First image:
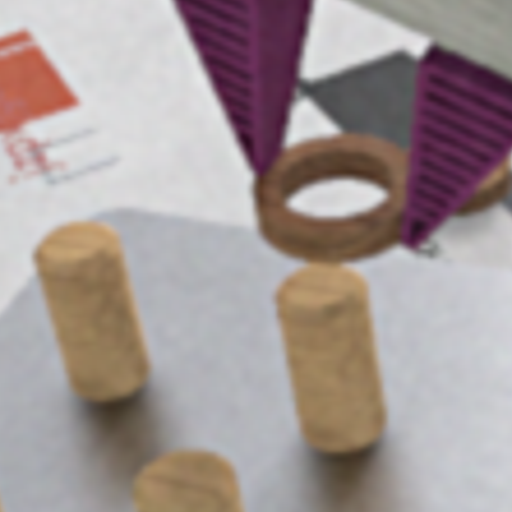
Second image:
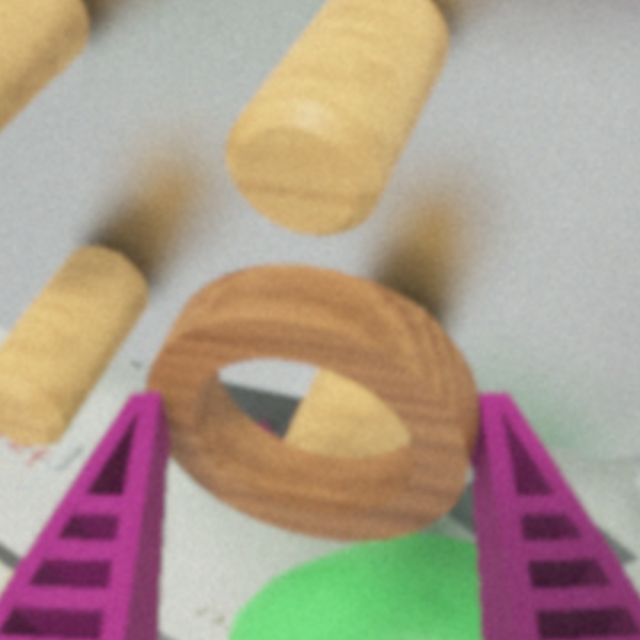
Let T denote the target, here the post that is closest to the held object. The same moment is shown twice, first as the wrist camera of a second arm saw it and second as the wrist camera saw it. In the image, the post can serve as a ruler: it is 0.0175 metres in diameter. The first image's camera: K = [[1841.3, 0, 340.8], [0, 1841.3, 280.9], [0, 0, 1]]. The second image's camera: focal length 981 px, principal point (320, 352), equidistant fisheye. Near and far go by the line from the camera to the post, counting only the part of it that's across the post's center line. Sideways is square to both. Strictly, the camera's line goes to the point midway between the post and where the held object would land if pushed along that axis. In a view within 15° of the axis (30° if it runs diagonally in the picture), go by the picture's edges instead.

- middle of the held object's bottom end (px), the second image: (321, 386)
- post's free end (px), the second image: (295, 180)
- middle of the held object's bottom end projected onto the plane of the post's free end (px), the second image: (387, 240)
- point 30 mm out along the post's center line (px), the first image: (296, 147)
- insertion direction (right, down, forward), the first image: [0.13, 0.79, 0.60]
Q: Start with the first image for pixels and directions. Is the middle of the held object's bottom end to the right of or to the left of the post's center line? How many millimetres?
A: 5 mm right
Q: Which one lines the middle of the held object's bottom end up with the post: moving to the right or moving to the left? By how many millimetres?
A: 5 mm left
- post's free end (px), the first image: (319, 283)
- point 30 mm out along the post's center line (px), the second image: (174, 383)
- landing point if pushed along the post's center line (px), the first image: (354, 312)
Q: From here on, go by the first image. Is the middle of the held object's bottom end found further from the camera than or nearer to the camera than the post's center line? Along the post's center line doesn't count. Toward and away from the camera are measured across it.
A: nearer
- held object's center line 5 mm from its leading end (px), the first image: (336, 190)
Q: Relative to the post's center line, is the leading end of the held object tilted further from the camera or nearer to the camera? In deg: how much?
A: 2° further
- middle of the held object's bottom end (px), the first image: (338, 213)
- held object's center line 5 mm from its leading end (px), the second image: (306, 427)
